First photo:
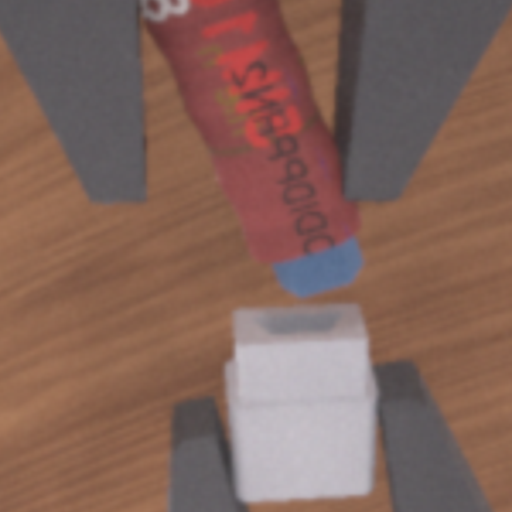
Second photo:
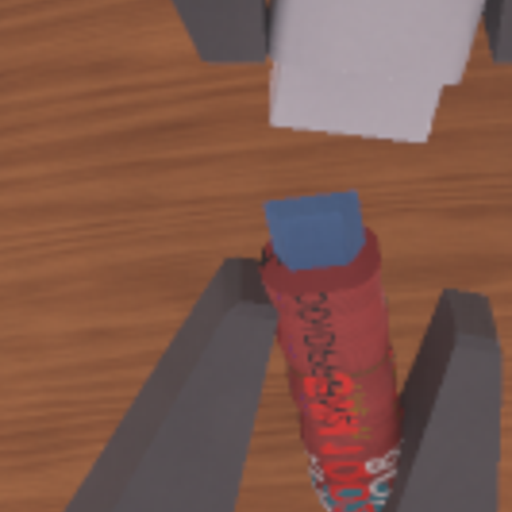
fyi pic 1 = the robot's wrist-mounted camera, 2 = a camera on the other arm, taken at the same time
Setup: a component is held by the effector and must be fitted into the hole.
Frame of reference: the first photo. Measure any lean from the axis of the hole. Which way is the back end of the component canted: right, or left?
It's canted left.
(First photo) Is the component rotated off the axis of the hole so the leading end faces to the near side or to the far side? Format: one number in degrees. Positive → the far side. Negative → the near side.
+2
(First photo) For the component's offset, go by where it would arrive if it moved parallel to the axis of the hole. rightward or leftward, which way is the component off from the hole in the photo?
rightward
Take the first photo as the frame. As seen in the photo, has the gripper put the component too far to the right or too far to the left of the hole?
It has put it too far to the right.
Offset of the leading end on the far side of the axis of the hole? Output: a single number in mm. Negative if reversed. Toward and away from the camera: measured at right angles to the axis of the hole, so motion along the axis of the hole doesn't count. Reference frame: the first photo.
-5.1
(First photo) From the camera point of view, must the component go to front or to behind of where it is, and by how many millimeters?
To behind, 5.1 mm
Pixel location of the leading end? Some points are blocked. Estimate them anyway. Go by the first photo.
[324, 283]
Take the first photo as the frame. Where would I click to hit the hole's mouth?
[299, 323]
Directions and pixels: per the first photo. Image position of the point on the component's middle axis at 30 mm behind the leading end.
[230, 51]
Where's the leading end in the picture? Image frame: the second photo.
[310, 205]
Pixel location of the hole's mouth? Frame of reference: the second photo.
[347, 109]
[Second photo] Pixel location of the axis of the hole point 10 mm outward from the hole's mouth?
[331, 182]
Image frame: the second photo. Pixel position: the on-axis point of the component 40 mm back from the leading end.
[355, 441]
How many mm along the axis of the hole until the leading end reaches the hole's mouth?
8.9 mm
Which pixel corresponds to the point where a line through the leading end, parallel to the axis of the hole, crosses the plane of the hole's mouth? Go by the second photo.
[324, 139]
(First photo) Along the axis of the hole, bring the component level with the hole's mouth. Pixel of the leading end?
[325, 346]
